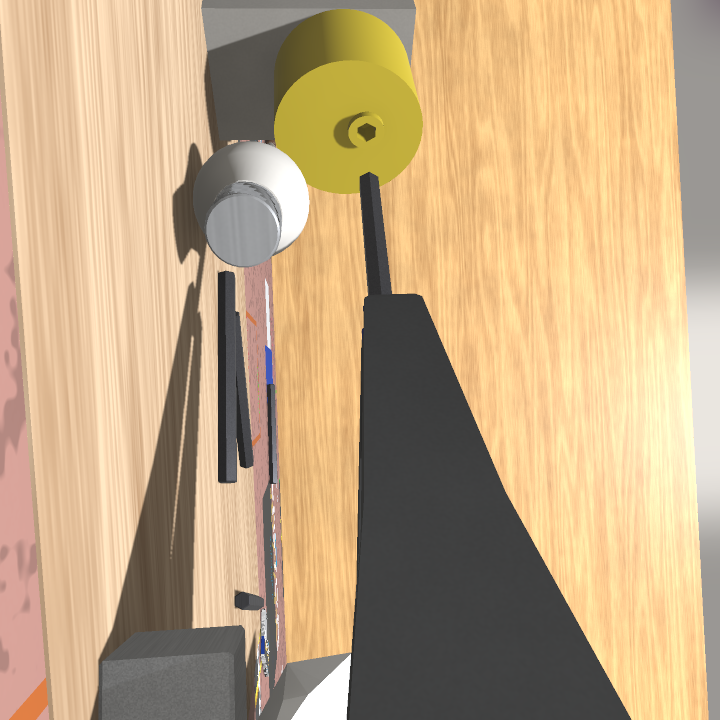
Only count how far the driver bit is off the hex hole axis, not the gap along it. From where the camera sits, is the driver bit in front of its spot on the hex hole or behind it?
behind
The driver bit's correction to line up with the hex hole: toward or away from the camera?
Toward
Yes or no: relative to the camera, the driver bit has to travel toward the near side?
Yes
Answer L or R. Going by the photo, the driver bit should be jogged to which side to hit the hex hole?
R
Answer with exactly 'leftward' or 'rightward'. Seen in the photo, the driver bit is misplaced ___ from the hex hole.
leftward
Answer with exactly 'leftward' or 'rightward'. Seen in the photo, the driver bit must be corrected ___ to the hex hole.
rightward
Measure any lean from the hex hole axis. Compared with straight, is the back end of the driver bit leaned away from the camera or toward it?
Toward the camera
